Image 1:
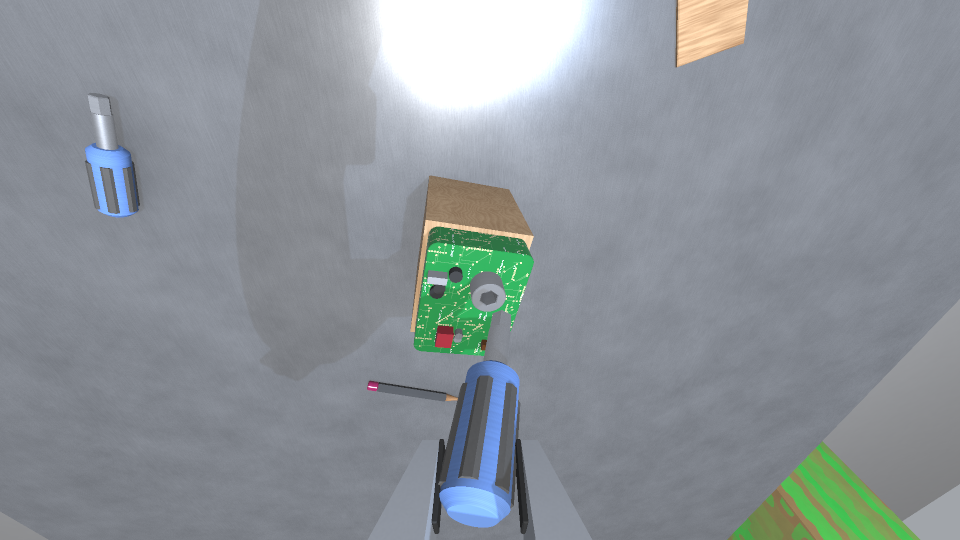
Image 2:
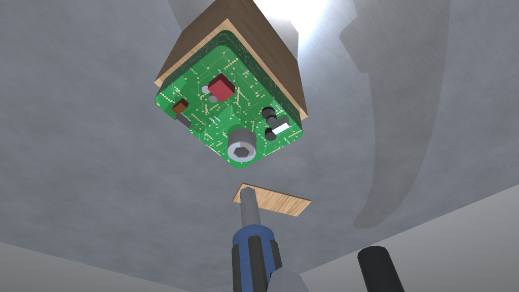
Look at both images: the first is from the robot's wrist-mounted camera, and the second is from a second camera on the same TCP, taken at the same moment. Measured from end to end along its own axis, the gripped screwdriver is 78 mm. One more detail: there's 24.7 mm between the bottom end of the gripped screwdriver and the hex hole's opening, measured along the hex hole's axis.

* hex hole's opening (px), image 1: (488, 298)
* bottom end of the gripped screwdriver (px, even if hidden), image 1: (502, 317)
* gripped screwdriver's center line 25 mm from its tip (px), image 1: (495, 360)
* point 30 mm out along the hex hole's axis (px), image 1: (497, 338)
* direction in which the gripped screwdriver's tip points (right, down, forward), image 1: [0.16, -0.57, 0.81]
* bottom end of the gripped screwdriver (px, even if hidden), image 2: (247, 192)
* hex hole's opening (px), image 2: (241, 152)
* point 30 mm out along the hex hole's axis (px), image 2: (238, 192)
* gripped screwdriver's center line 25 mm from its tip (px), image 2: (251, 225)
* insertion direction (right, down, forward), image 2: [0.01, -0.69, 0.72]
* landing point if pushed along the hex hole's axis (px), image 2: (248, 160)
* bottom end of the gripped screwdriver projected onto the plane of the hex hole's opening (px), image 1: (494, 285)

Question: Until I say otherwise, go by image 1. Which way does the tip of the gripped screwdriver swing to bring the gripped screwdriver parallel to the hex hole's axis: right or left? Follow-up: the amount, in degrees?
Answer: 15.0 degrees left

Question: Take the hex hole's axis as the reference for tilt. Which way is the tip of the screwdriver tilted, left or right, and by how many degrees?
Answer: Right, 15.0 degrees

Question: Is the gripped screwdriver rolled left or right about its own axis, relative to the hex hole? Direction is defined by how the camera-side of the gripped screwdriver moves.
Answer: left

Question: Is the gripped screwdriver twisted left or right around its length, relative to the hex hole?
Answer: left

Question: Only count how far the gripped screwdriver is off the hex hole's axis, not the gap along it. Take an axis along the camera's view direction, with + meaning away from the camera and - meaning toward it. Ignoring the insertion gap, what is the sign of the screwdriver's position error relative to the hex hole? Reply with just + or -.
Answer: -

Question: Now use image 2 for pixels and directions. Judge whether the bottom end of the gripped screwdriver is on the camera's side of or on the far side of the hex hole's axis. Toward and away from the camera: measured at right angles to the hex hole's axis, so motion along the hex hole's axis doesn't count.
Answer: far side

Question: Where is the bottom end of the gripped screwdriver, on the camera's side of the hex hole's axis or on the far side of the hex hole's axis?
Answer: far side
